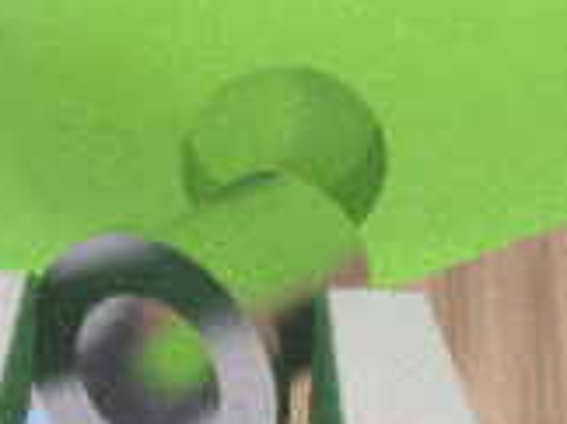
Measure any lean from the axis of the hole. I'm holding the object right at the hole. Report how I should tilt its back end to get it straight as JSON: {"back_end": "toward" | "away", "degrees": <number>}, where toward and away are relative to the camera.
{"back_end": "away", "degrees": 3}

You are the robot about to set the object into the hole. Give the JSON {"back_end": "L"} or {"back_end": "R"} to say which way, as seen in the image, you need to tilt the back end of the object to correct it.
{"back_end": "R"}

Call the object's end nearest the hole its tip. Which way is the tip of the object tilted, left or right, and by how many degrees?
Right, 30 degrees

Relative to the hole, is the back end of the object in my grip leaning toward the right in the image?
No

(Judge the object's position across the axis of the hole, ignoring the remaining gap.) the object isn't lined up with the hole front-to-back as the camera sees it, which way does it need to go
forward, toward the camera

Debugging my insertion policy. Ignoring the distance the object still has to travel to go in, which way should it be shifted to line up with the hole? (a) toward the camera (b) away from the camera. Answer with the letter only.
a

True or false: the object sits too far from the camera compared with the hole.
True
